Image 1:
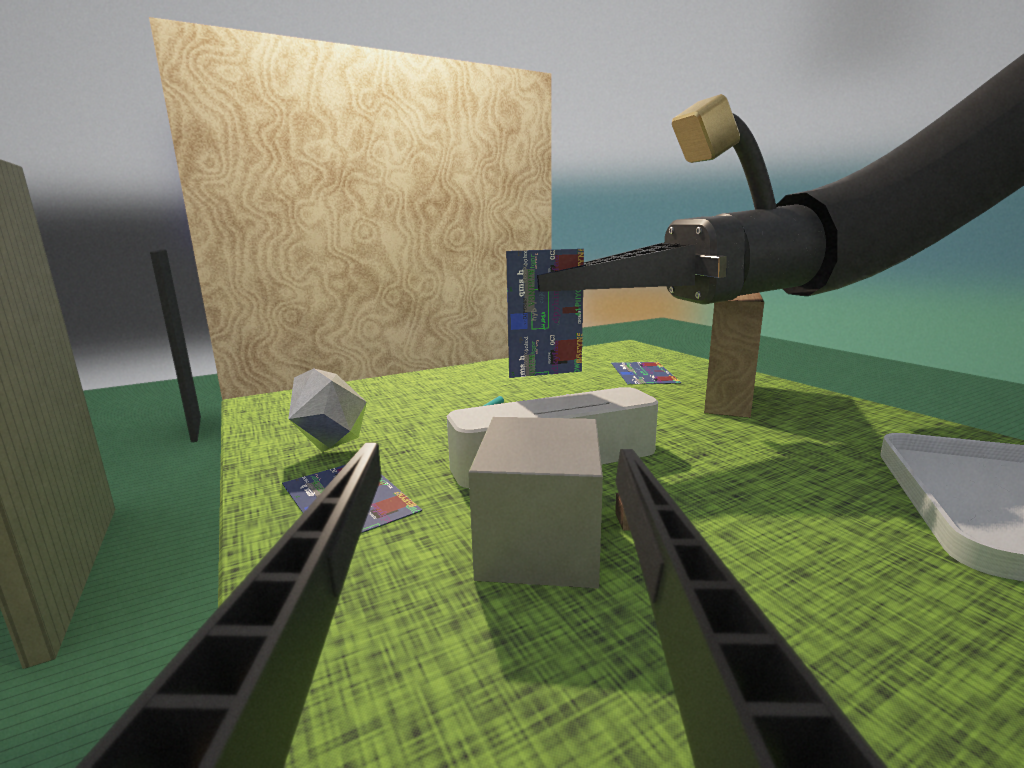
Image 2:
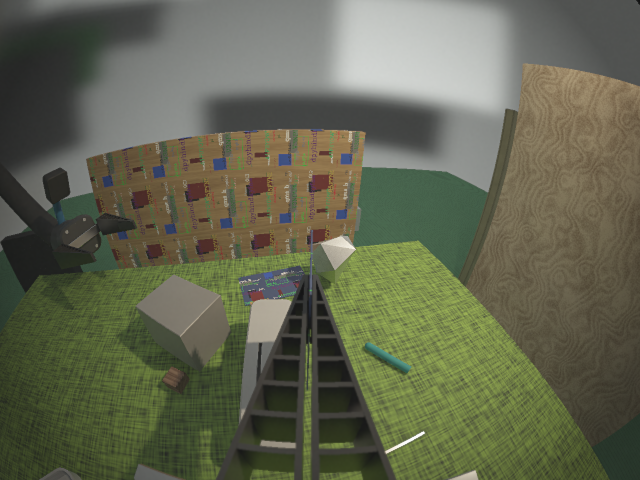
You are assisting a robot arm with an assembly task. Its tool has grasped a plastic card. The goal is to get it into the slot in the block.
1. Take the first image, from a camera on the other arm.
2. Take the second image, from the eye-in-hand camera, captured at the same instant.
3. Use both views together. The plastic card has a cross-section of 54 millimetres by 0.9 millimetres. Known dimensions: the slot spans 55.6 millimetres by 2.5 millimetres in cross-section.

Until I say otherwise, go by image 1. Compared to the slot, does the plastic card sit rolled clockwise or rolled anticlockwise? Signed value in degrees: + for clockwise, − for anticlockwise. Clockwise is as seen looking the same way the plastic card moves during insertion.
5
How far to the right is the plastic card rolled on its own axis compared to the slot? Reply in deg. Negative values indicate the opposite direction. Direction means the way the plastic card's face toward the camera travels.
-5
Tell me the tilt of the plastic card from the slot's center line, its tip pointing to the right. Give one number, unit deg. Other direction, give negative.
0
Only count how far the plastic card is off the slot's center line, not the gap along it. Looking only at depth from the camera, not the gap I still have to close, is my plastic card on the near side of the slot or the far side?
It's on the far side.
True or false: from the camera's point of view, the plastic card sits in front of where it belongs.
False
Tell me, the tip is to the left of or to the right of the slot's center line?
Left
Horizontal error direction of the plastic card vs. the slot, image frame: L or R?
L
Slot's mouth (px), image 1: (573, 408)
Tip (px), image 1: (545, 374)
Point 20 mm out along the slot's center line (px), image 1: (573, 378)
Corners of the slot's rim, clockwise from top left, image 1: (533, 413), (609, 402), (611, 403), (535, 414)
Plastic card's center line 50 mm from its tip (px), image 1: (545, 304)
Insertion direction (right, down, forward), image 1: [0.02, 0.96, 0.29]
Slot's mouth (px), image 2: (258, 371)
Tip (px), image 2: (307, 356)
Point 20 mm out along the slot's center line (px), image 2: (254, 357)
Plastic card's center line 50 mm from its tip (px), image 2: (309, 308)
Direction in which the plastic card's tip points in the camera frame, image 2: [-0.04, 0.85, 0.52]
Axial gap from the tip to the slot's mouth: 14 mm
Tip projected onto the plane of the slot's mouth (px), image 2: (307, 366)
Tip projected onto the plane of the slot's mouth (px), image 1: (545, 393)
